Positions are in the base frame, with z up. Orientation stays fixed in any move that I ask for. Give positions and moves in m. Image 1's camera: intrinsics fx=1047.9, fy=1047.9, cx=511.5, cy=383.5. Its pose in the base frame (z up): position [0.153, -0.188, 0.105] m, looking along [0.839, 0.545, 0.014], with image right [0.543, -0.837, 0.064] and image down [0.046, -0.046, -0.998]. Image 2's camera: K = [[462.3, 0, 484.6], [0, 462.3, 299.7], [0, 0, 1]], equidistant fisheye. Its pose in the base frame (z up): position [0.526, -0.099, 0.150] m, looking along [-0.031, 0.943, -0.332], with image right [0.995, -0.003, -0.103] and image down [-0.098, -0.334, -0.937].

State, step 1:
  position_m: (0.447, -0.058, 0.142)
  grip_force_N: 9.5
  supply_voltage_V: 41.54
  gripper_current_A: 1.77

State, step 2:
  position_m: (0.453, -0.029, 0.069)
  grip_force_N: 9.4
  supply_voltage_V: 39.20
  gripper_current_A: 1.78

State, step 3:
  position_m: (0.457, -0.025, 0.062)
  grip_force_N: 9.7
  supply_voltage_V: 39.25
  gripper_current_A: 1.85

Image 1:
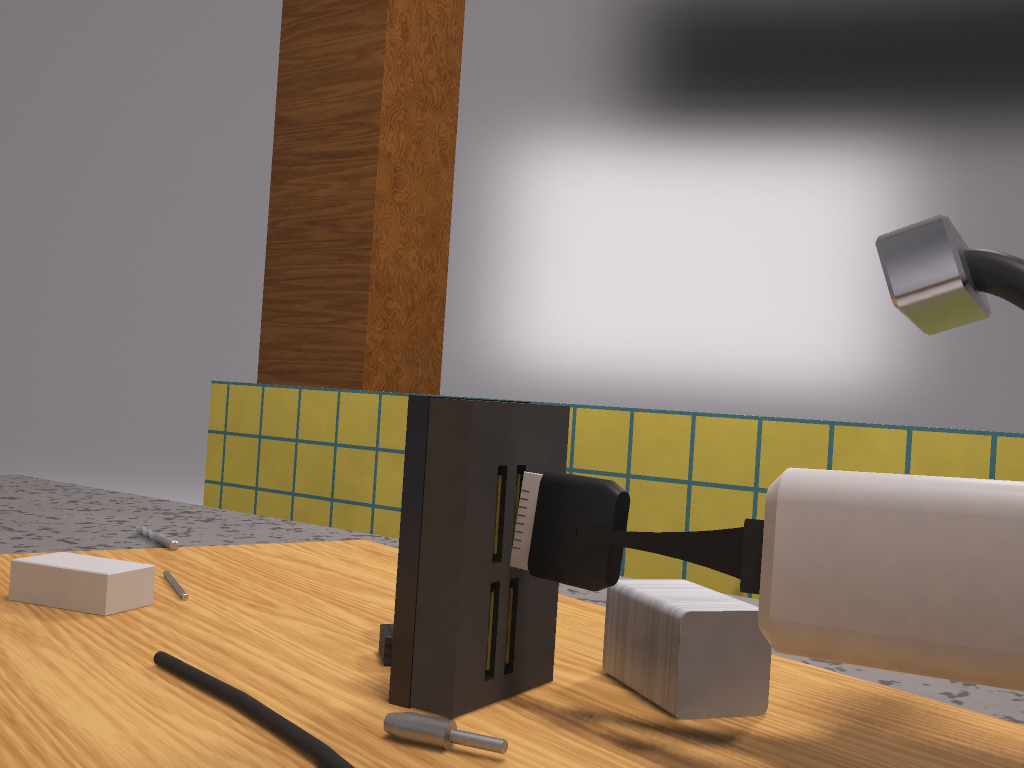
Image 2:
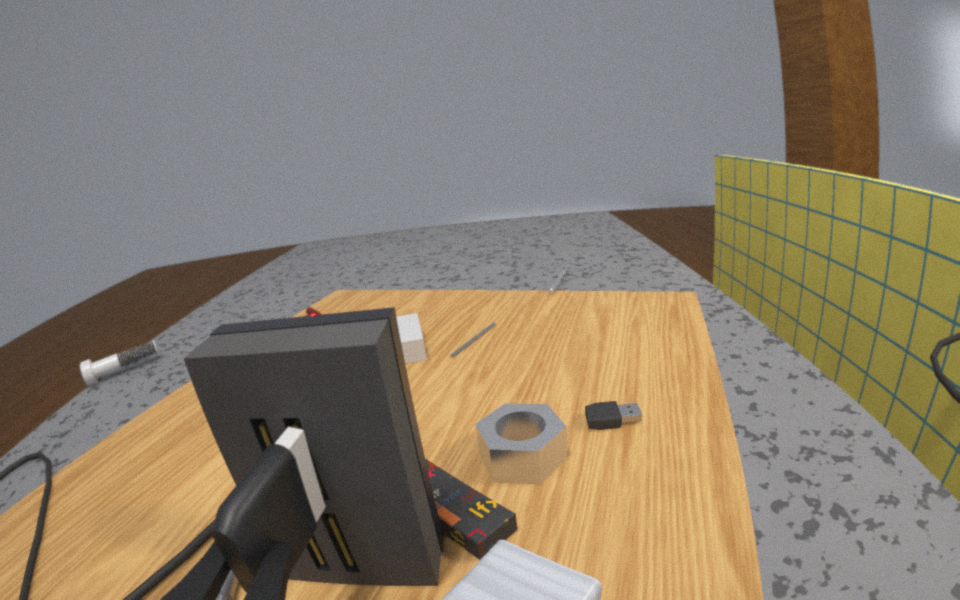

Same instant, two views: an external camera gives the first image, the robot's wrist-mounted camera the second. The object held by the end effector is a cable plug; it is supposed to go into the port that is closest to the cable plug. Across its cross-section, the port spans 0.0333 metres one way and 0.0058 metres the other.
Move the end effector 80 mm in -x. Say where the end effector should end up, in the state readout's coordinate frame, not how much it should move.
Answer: (0.377, -0.025, 0.062)
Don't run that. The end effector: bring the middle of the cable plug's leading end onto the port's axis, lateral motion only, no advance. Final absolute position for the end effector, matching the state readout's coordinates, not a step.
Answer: (0.457, -0.025, 0.064)
